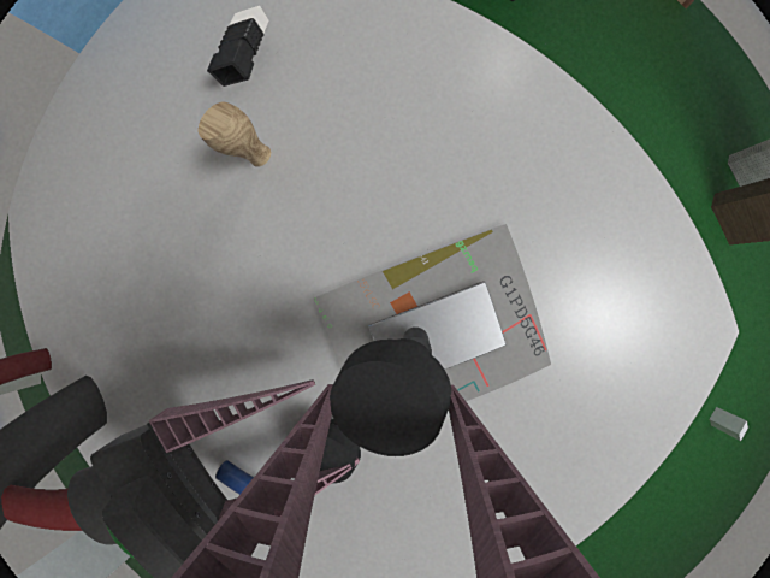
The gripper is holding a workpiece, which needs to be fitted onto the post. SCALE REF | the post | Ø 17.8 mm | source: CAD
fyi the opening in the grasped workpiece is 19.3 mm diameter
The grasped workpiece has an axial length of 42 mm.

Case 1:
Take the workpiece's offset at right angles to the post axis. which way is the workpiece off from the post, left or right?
left
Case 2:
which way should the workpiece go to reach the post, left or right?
right
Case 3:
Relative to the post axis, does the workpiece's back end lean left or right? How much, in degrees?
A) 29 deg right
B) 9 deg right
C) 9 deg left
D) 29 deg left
C
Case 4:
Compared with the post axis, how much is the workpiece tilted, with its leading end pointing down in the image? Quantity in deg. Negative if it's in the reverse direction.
-9
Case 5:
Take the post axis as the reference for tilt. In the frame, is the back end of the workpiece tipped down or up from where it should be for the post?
down
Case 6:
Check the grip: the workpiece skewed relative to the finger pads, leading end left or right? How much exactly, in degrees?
right, 13 deg
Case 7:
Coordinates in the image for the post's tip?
[416, 352]
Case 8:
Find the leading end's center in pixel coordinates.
[406, 365]
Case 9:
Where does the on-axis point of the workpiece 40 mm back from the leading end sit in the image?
[385, 411]
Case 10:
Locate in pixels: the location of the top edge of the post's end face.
[416, 337]
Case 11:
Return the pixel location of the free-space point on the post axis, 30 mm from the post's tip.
[416, 368]
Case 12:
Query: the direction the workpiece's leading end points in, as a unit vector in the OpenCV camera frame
[0.25, -0.19, 0.95]
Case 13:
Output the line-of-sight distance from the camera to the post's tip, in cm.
16.6 cm
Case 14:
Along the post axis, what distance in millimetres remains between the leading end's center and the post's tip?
Hard to tell when looking along the axis: about 15 to 33 mm. A side view would help.
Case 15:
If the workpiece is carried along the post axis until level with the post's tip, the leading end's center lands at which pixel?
[407, 352]
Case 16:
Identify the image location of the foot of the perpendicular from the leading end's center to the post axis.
[416, 364]
